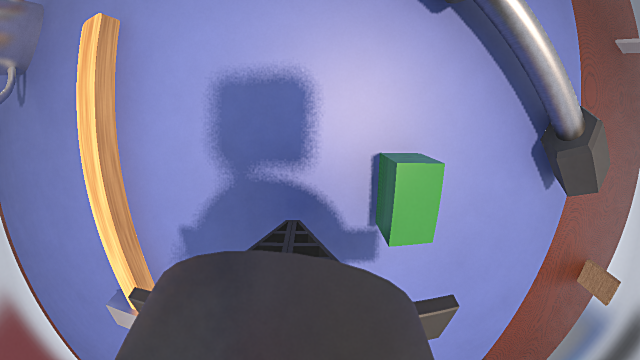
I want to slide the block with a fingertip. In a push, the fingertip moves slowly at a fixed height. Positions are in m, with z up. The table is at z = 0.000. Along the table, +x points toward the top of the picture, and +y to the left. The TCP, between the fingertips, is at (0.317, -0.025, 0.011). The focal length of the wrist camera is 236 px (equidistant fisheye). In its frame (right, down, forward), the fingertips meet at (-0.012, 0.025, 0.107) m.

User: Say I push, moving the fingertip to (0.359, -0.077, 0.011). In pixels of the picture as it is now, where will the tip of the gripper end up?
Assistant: (411, 144)

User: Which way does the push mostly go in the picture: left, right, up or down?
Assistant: right

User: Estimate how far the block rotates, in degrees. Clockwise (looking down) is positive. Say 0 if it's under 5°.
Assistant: 32
